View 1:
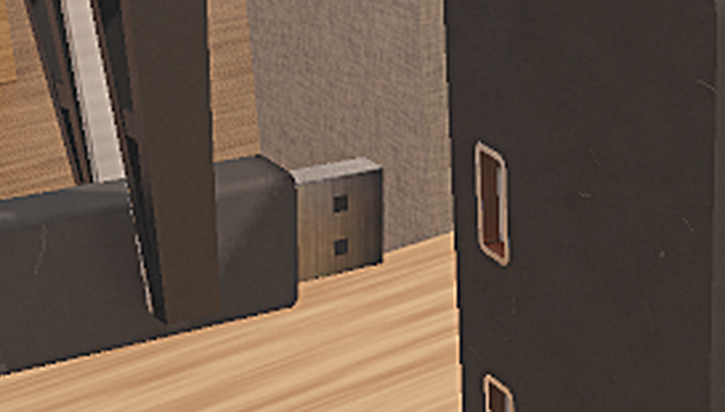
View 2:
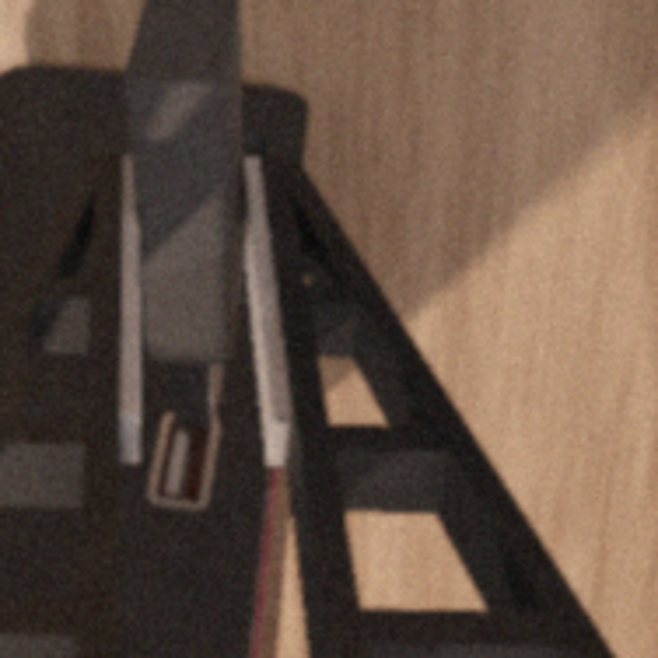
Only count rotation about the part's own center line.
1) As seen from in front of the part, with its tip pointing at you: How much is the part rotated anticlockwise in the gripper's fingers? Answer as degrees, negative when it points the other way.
8.8

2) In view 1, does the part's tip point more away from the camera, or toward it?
Away

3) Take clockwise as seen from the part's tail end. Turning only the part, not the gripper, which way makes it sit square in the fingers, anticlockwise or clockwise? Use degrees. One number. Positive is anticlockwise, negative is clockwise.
8.8
